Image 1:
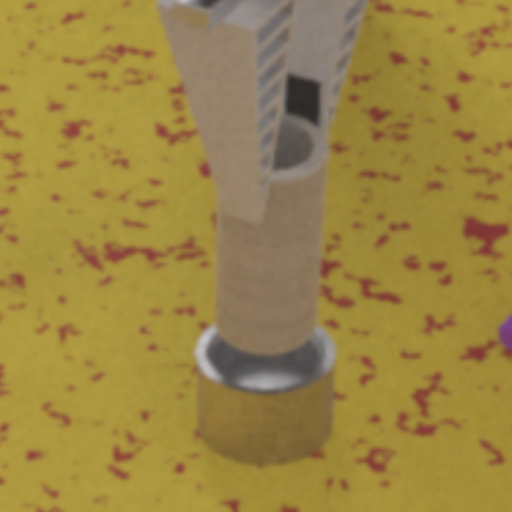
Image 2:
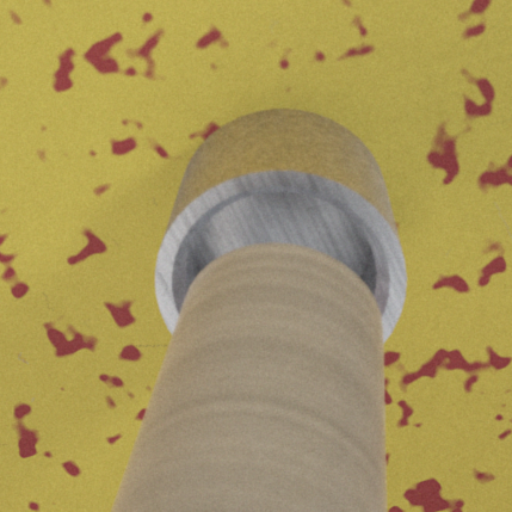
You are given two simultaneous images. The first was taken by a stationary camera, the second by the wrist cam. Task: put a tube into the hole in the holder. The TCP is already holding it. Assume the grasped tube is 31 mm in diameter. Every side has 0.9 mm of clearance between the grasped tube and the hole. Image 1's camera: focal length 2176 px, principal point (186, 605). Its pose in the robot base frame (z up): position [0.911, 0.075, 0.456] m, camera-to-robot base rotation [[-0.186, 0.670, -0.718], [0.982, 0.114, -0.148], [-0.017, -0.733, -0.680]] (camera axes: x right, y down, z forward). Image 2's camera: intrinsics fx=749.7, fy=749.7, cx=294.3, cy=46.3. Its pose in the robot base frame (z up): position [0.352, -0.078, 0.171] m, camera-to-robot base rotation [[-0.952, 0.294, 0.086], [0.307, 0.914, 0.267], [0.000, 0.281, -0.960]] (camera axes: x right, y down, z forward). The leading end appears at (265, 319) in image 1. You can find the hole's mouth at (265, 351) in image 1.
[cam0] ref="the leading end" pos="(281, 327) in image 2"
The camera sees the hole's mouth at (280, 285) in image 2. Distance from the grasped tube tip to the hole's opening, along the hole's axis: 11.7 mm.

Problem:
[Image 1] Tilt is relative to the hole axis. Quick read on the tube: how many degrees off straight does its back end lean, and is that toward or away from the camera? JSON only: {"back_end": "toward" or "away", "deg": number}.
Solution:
{"back_end": "toward", "deg": 7}

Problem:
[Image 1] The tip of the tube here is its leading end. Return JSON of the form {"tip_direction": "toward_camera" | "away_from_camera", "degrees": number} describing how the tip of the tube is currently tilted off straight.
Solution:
{"tip_direction": "away_from_camera", "degrees": 7}

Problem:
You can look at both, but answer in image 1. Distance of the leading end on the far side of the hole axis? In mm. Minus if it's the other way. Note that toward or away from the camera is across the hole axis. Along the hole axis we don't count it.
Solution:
0.5

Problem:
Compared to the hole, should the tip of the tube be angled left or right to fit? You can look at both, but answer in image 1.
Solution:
Right.

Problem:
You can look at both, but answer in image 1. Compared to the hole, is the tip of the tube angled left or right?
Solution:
Left.
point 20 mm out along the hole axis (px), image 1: (266, 297)
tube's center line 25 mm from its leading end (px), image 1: (268, 255)
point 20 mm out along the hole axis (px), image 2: (278, 367)
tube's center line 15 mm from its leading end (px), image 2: (269, 405)
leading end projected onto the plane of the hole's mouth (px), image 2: (282, 283)
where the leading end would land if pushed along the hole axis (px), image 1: (265, 350)

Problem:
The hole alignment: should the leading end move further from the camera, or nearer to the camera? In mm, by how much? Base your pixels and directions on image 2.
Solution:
0.4 mm further

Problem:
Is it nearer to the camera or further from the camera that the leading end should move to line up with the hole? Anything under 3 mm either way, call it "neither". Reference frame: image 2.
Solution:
neither
